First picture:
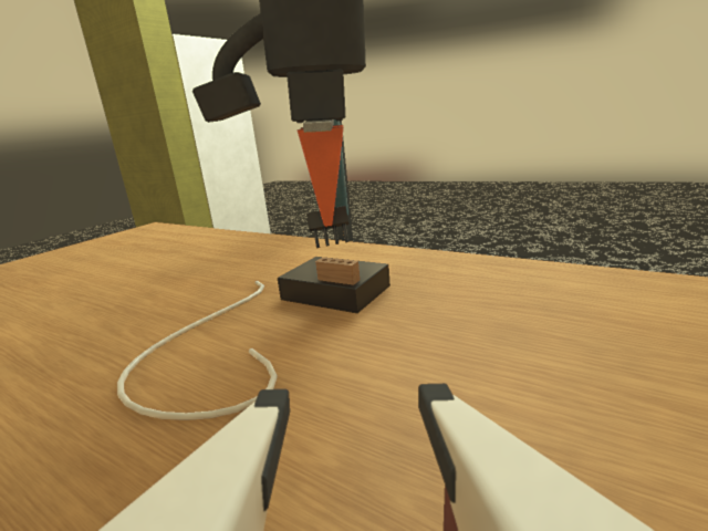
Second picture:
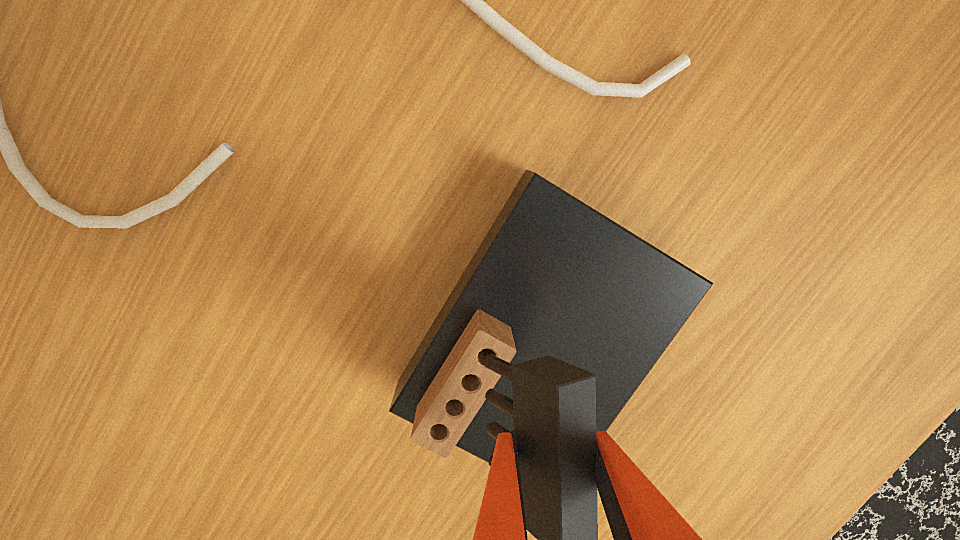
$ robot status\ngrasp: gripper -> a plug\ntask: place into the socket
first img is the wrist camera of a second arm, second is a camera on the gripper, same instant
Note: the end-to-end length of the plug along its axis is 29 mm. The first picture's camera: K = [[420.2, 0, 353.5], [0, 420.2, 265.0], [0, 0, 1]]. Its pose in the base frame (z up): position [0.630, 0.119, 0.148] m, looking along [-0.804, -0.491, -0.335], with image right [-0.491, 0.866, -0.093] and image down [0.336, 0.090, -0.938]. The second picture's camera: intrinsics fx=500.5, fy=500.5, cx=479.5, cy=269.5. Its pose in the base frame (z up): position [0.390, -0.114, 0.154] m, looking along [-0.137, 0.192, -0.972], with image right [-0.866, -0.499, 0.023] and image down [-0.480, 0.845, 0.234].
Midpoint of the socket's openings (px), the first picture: (336, 261)
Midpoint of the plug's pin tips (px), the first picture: (332, 244)
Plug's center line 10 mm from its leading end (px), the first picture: (330, 233)
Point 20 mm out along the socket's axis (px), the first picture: (333, 237)
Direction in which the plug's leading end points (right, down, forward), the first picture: [0.18, 0.97, -0.17]
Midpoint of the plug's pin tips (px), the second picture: (491, 411)
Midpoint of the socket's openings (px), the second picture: (462, 396)
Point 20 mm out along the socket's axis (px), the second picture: (461, 441)
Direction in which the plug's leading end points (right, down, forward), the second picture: [-0.51, -0.10, 0.85]
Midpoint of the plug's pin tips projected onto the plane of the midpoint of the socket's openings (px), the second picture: (489, 387)
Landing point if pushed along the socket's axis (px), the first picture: (334, 258)
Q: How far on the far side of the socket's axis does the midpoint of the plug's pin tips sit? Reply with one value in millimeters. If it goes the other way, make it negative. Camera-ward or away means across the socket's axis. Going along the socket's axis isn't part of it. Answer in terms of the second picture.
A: -2.1
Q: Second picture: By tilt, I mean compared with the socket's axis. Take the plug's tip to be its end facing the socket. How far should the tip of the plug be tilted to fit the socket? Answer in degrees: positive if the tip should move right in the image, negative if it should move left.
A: +29°
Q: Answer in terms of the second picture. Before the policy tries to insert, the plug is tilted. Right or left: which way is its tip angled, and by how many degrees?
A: Left, 29 degrees
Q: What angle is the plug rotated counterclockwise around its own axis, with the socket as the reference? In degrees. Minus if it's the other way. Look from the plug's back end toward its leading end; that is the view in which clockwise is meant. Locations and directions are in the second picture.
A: +32
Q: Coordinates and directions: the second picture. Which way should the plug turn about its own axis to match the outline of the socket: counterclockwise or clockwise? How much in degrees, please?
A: Clockwise, 32 deg
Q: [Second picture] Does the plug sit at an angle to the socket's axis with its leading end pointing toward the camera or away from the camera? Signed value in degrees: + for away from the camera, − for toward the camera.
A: +6
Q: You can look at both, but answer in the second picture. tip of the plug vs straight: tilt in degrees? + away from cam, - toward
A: +6°
